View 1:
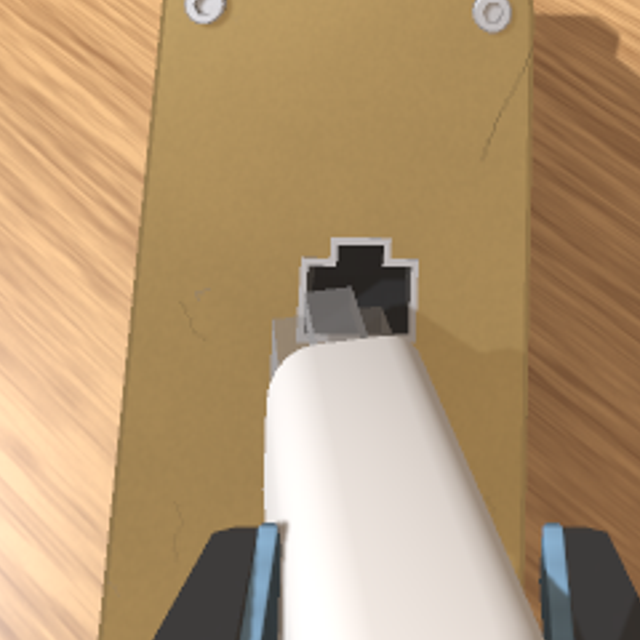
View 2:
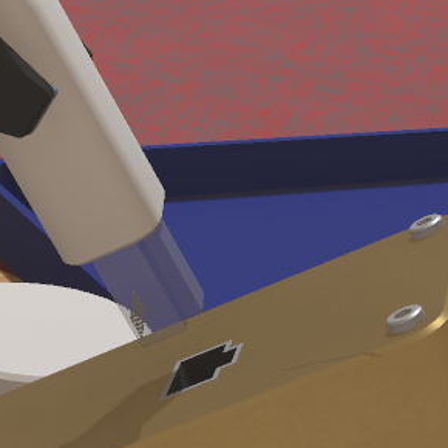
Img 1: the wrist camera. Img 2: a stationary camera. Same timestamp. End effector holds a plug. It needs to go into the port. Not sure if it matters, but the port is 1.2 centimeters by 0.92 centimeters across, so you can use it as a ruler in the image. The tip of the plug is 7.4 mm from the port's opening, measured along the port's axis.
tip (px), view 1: (326, 346)
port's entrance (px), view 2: (196, 369)
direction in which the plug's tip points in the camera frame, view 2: [0.47, 0.80, 0.38]
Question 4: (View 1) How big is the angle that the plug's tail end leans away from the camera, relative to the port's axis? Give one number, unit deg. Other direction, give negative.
-1.8
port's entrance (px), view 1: (358, 300)
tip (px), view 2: (167, 318)
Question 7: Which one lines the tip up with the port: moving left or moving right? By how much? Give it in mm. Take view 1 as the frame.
right, 2.9 mm
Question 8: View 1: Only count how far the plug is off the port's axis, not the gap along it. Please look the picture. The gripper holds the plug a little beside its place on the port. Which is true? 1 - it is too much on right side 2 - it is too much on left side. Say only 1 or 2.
2
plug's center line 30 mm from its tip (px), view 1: (374, 547)
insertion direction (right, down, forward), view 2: [0.46, 0.86, 0.21]
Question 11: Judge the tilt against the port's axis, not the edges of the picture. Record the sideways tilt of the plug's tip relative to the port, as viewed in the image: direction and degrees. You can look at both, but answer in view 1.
Left, 10.5°
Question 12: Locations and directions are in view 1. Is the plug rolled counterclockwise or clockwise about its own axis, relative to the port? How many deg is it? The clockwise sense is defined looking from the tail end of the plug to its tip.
counterclockwise, 2.2 degrees
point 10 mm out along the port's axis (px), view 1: (354, 345)
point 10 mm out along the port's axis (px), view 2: (163, 305)
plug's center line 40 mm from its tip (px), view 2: (26, 73)
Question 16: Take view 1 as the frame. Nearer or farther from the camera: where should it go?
nearer
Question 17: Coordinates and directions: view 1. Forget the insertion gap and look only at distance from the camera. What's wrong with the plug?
Too far from the camera.
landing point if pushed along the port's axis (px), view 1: (331, 312)
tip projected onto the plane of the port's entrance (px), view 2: (191, 364)
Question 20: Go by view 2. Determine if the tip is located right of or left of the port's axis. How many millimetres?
left, 0.3 mm
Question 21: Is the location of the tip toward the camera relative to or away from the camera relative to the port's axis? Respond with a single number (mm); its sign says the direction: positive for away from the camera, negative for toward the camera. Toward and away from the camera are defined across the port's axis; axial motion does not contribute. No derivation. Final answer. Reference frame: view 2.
3.3
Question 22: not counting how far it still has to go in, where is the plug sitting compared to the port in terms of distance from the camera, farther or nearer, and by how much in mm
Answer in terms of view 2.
farther, 3.3 mm
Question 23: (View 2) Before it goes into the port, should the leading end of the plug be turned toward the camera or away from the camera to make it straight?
toward
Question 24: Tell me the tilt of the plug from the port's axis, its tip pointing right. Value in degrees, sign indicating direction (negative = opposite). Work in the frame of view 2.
2.3
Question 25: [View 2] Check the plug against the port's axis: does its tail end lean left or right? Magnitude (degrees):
left, 2.3 degrees
